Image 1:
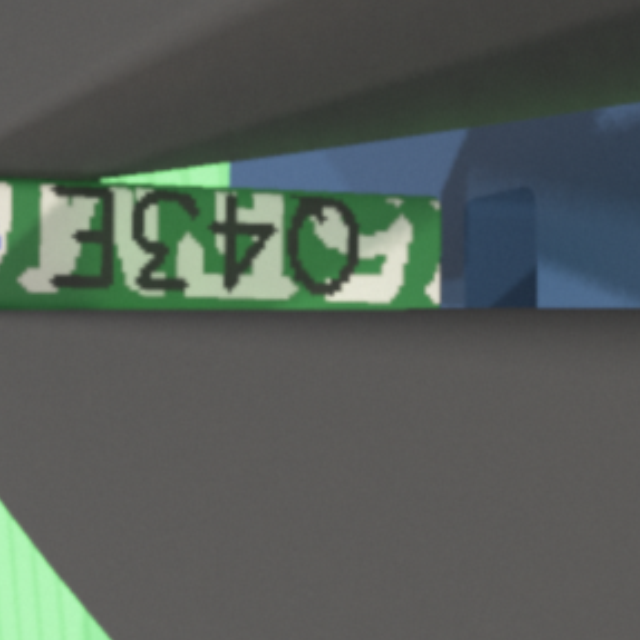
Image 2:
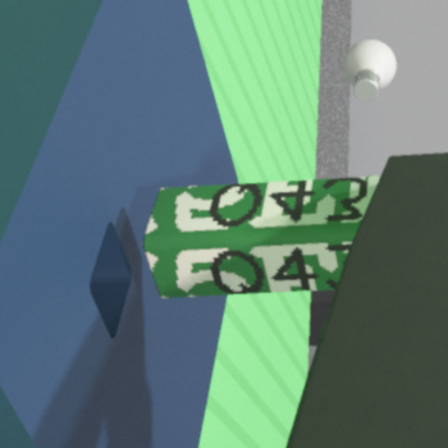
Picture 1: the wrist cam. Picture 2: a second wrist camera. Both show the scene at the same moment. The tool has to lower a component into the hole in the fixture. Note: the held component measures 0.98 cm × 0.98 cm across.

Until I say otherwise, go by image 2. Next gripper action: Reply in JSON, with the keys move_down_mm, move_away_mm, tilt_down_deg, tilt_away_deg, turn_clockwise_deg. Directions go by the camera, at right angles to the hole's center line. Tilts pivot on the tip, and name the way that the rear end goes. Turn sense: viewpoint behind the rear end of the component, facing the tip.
{"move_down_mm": 3.9, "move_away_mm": -3.6, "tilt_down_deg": 0, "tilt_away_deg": 0, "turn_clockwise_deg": -4}
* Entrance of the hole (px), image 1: (499, 258)
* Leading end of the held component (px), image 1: (409, 260)
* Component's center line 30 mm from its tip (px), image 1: (44, 247)
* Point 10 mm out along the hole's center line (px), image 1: (379, 253)
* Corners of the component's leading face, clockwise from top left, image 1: (380, 202), (443, 194), (441, 323), (378, 322)
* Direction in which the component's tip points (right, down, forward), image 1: [0.98, 0.03, 0.22]
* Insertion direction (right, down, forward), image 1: [0.98, 0.03, 0.22]
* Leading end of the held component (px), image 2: (160, 242)
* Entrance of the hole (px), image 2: (111, 279)
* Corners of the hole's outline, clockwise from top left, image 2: (110, 216), (133, 273), (113, 343), (87, 286)
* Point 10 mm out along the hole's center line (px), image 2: (198, 275)
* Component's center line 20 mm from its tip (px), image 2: (329, 233)
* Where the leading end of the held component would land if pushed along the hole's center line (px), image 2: (122, 244)
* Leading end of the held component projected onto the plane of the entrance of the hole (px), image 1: (462, 262)
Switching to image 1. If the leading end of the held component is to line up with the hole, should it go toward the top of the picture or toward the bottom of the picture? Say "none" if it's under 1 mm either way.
none
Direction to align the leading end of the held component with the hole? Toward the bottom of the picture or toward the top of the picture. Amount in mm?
Up, 0.5 mm
